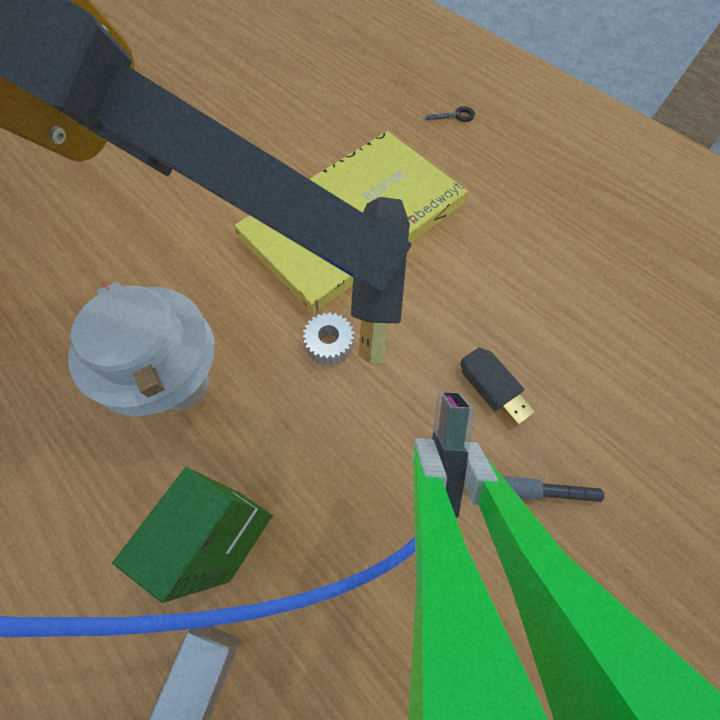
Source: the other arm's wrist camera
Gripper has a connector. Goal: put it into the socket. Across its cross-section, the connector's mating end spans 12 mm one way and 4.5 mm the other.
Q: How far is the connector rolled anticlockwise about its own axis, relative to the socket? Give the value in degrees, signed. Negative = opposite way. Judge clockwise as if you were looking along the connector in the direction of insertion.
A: 14
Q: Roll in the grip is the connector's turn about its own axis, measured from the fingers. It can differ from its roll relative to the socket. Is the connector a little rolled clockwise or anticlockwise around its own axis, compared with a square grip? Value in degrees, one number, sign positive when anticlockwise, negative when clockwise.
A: 14
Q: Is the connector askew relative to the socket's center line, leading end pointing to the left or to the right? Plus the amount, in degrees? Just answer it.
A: right, 1°
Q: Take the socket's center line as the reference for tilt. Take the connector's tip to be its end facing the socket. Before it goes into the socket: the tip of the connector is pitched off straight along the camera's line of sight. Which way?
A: Toward the lens
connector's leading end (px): (371, 360)
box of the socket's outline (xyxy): [442, 392, 470, 407]
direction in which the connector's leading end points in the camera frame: [-0.07, 0.98, 0.18]
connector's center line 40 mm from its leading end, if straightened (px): (383, 217)
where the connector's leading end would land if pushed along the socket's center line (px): (368, 392)
